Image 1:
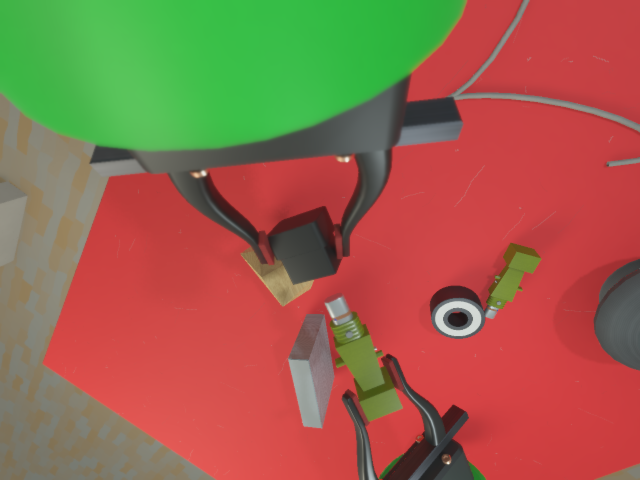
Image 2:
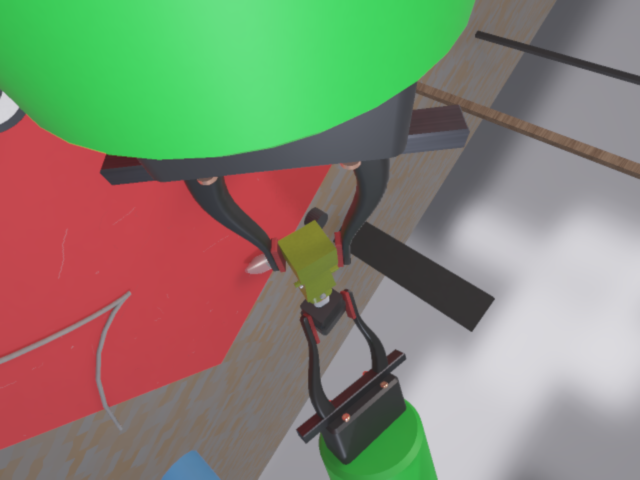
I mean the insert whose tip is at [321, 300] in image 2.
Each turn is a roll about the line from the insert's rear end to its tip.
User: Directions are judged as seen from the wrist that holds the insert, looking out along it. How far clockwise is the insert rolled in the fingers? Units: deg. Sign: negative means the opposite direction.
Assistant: -29
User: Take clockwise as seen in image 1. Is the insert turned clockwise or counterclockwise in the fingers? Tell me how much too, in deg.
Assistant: clockwise, 29°
